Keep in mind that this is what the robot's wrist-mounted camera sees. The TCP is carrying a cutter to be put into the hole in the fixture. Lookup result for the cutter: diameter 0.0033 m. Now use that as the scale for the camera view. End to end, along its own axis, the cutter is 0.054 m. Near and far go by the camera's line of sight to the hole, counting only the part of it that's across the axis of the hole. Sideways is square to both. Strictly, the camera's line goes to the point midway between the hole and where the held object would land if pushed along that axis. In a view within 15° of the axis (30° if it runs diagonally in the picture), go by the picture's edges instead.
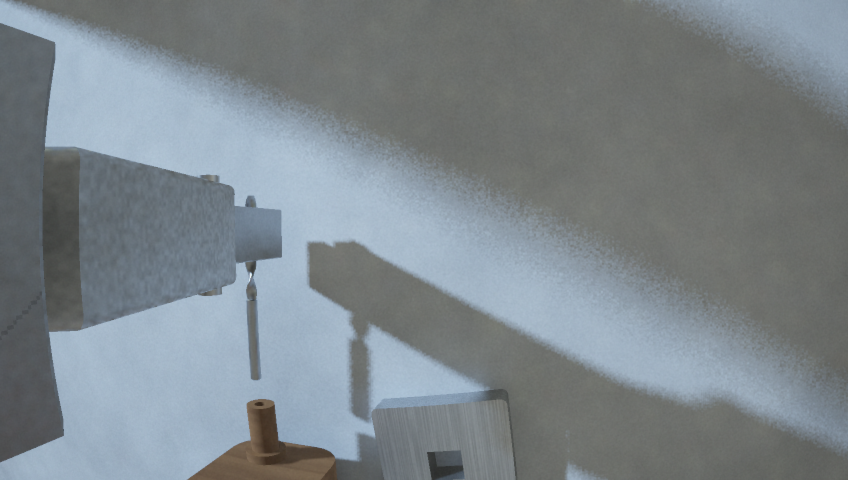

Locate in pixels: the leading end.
(256, 379)
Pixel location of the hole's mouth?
(260, 403)
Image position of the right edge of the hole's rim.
(266, 403)
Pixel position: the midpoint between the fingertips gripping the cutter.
(260, 234)
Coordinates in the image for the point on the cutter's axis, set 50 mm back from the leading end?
(250, 211)
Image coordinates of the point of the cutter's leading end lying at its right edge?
(261, 378)
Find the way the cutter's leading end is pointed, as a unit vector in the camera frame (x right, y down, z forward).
[-0.01, 1.00, 0.03]
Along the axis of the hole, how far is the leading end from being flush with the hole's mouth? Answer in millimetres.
7 mm
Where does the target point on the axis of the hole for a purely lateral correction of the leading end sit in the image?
(258, 382)
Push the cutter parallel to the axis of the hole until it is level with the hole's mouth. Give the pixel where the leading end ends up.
(258, 400)
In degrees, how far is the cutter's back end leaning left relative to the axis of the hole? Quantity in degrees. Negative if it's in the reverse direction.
-1
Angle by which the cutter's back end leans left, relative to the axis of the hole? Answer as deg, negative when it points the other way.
-1
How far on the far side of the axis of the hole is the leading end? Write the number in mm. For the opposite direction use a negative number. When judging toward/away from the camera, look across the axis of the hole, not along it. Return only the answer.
3
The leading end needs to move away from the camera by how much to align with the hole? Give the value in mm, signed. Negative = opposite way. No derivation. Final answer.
-3
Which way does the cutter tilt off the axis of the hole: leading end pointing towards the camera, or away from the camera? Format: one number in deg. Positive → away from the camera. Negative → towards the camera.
1
